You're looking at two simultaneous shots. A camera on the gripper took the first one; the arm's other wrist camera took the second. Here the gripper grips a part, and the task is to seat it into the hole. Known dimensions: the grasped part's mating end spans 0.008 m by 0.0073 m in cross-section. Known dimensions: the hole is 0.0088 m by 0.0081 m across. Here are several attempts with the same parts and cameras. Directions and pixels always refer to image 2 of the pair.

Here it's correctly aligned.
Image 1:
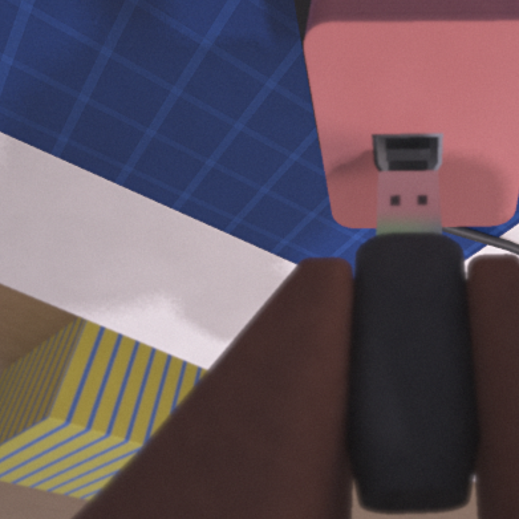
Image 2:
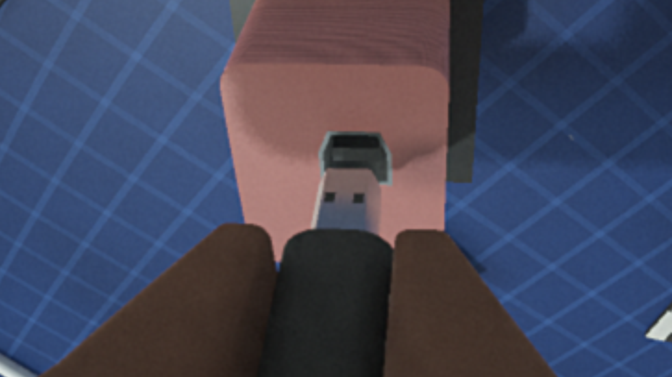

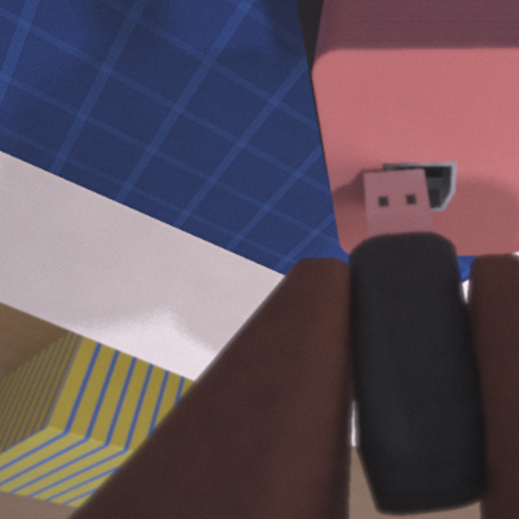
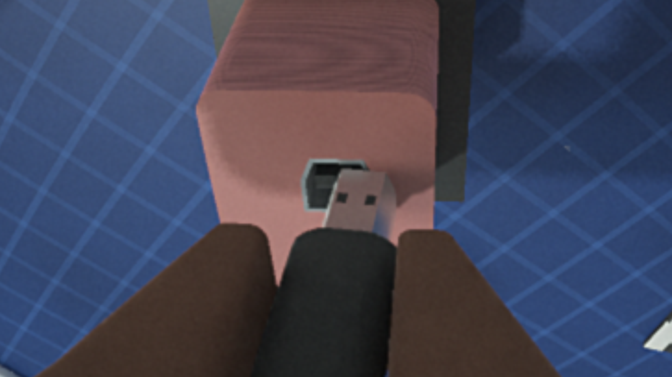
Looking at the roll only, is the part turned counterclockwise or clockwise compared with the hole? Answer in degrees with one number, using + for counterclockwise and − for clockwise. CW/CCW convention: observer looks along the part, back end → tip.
0

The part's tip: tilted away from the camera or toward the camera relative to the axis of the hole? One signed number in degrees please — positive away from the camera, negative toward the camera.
0

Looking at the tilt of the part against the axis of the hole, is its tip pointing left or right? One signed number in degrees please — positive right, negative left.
5
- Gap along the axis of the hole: 0.5 mm
